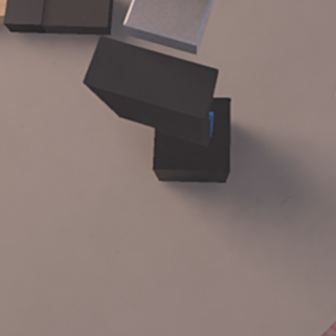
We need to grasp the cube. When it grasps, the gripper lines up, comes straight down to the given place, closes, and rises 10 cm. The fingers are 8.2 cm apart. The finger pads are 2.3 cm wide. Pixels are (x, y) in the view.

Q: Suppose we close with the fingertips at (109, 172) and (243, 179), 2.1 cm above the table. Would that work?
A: Yes
